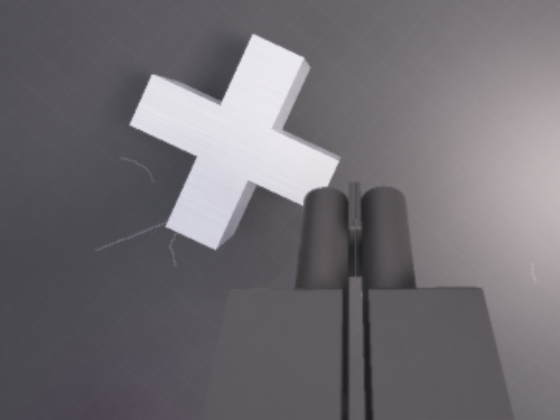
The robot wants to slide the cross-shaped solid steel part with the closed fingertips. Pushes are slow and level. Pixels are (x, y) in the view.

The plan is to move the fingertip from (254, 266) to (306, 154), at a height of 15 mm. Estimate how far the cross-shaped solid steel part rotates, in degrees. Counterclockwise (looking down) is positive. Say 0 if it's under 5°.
23
